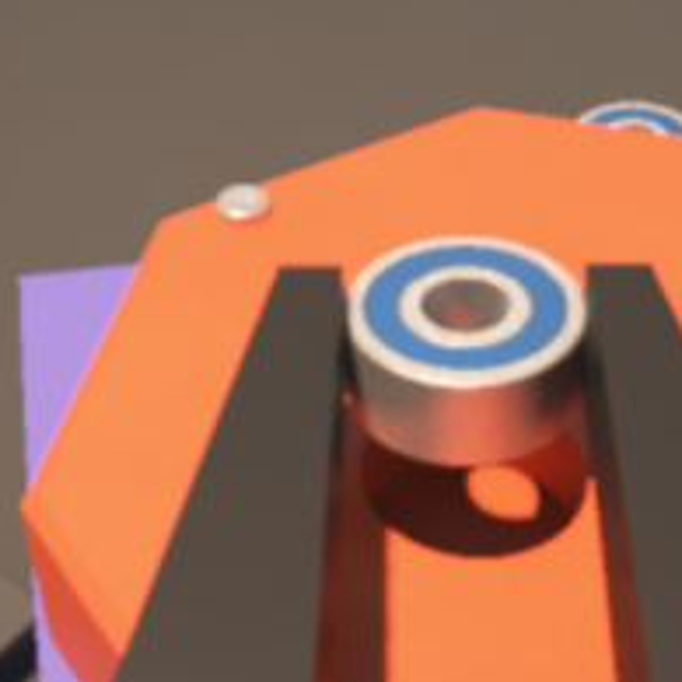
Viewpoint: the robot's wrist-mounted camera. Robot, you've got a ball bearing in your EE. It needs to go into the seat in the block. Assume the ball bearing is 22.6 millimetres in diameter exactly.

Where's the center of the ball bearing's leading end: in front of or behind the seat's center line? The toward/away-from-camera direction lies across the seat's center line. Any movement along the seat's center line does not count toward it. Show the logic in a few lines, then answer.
Leading end at (464, 385), seat at (474, 472)
Gap along the axis ≈ 8.2 mm
Pushed straight in, it lands at (459, 444)
Its miss has a component of 25.9 px away from the viewer
Scale that way ≈ 7.15 px/mm
Offset = 25.9 / 7.15 = 3.6 mm
Final answer: behind
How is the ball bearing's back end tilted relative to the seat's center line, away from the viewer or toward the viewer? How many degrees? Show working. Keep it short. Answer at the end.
Leading end at (464, 385)
10 mm back along its center line: (465, 302)
If it were straight, that would be at (471, 306)
The difference has a component of 2.8 px away from the viewer
At about 6.9 px/mm, that's 2.8 / 6.9 = 0.4 mm
Its back end leans asin(0.4 / 10) = 2° that way, so its leading end points toward the viewer
Final answer: away, 2°
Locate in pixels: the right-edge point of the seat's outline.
(589, 482)
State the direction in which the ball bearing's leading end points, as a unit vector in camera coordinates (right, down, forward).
[0.01, 0.80, 0.60]
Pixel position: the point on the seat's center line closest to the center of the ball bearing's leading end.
(480, 412)
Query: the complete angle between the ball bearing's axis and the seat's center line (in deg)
4°
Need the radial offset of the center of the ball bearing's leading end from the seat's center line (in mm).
4.0 mm
